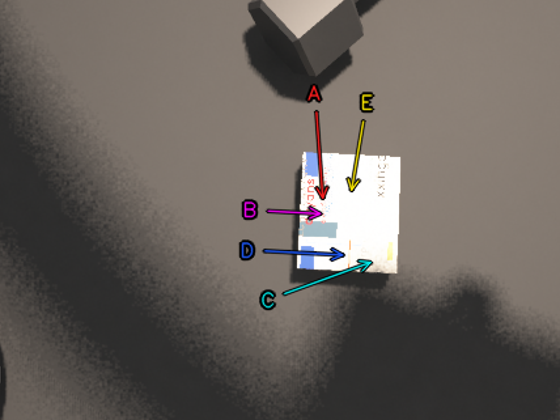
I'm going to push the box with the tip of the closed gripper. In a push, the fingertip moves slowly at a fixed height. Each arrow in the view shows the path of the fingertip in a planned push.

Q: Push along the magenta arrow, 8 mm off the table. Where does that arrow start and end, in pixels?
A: From (268, 211) to (320, 213)

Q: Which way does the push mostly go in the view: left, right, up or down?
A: right

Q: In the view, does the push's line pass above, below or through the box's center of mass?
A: Through it

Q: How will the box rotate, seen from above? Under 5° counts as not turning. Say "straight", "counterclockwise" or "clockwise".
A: straight
